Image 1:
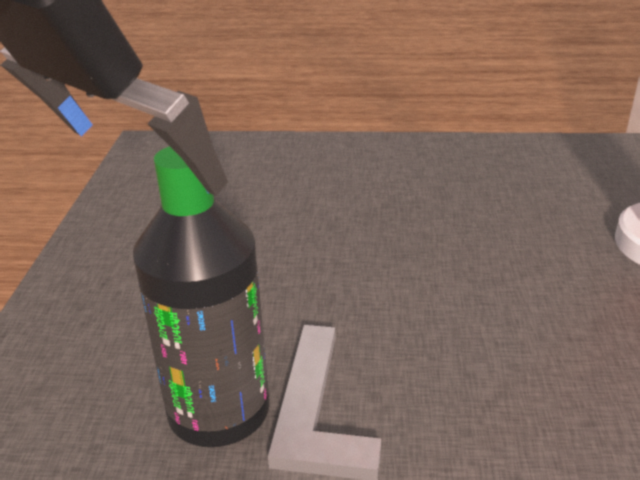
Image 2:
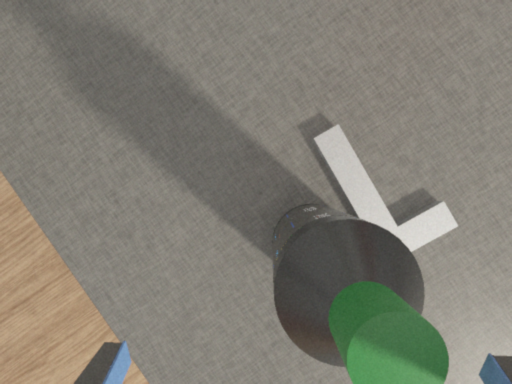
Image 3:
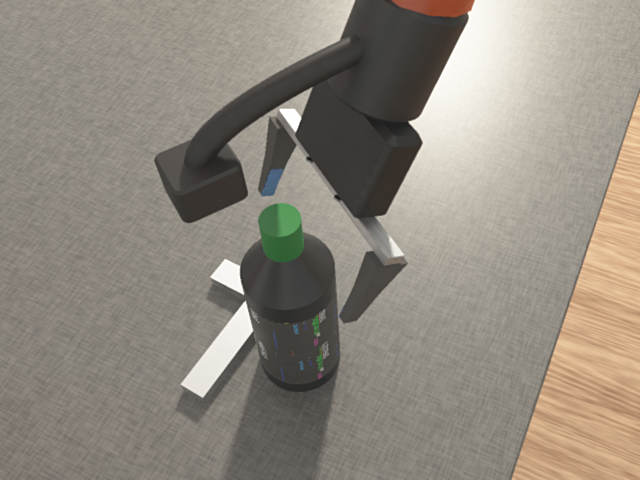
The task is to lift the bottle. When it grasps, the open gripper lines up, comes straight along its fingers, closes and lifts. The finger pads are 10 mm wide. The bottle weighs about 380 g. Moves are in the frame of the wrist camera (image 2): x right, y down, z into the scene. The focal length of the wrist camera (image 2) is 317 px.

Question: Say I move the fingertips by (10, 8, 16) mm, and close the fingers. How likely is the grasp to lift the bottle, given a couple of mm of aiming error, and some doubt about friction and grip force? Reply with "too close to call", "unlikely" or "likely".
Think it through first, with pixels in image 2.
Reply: Open fingertips: (172, 351) and (477, 362)
Their height above the table: 163 mm
Way in: clear.
The fingers overlap it by 15 mm from their tips.
They only catch its edge, so the first finger pushes it aside.
Answer: unlikely

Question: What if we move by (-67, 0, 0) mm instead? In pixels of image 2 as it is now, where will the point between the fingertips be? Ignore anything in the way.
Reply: (79, 357)

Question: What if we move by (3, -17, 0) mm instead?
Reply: (312, 302)
